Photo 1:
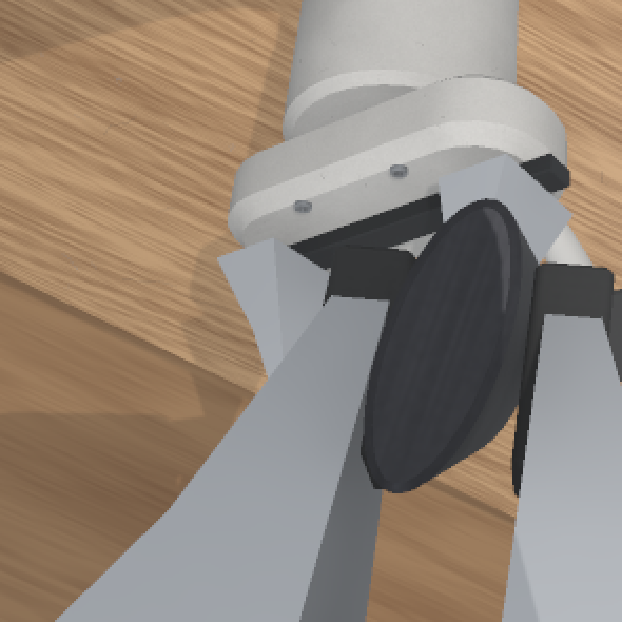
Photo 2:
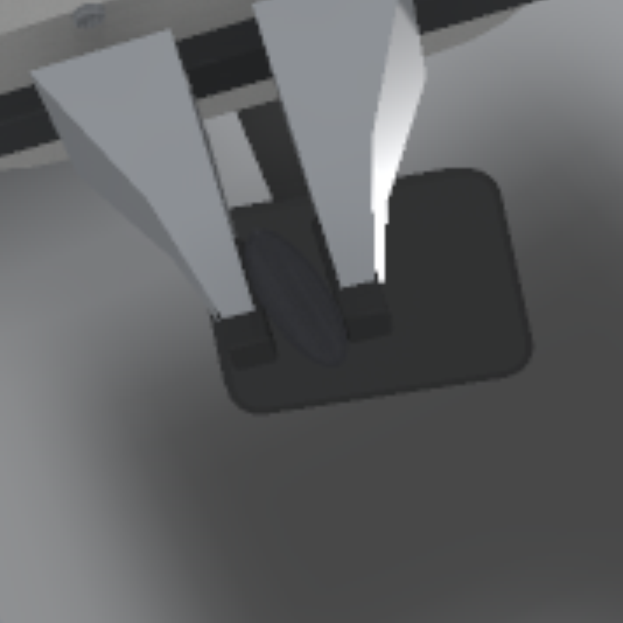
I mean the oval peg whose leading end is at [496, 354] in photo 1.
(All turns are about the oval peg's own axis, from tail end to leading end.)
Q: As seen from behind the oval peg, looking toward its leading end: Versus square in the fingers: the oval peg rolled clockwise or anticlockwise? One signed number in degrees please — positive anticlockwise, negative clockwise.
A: -14
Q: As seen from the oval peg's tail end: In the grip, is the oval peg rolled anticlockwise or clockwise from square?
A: Clockwise
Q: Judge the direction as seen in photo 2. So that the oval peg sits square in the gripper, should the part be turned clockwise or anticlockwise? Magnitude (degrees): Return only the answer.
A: 14° clockwise
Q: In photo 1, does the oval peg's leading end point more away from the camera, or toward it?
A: Away
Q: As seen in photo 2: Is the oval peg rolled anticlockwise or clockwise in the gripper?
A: Anticlockwise
